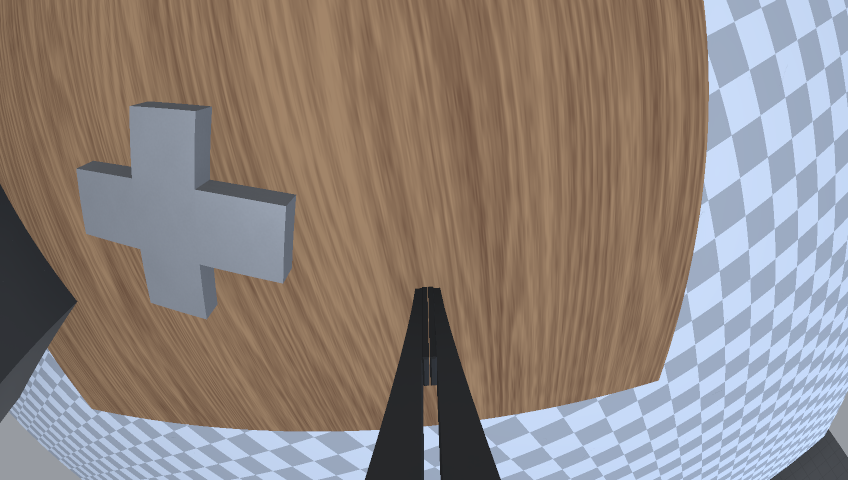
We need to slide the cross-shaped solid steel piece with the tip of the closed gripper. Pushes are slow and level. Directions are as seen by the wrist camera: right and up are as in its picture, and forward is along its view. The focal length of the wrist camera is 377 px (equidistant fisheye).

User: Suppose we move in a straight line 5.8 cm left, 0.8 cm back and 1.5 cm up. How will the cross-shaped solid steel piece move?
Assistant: It slides along with almost no turn.

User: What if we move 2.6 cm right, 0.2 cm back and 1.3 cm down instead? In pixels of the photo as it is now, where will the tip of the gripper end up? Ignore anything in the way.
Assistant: [502, 336]
